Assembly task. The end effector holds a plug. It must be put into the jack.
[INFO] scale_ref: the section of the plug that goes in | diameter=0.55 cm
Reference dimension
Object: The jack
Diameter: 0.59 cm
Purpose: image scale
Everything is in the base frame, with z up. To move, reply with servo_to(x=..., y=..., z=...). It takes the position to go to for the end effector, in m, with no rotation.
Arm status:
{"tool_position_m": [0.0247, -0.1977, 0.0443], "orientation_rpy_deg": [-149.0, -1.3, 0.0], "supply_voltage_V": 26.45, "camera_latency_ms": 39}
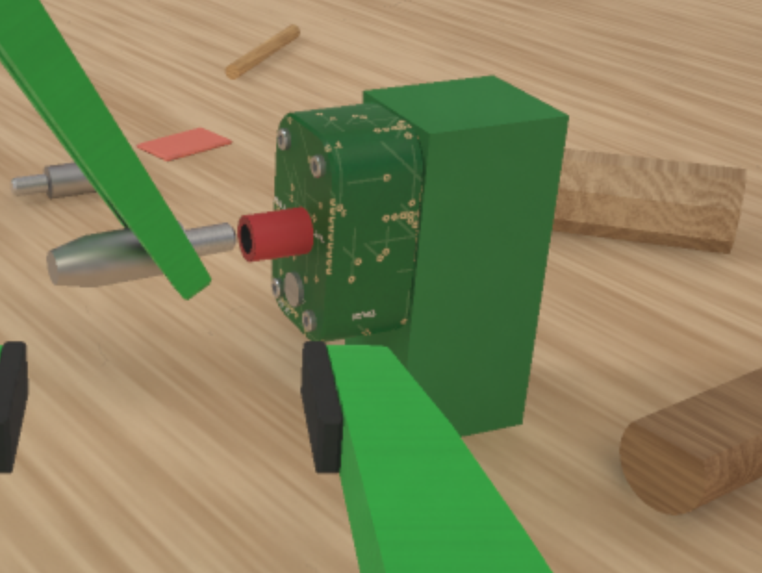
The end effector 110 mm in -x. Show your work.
Now at [0.0247, -0.1977, 0.0443]
Move by [-0.1100, 0.0000, 0.0000]
x: 0.0247 - 0.1100 = -0.0853
y: -0.1977 + 0.0000 = -0.1977
z: 0.0443 + 0.0000 = 0.0443
So: servo_to(x=-0.0853, y=-0.1977, z=0.0443)
